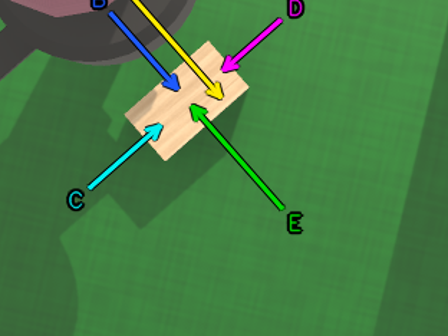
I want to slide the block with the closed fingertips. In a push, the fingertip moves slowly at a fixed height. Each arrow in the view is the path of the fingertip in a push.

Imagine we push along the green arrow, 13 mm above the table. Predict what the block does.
It slides along with almost no turn.
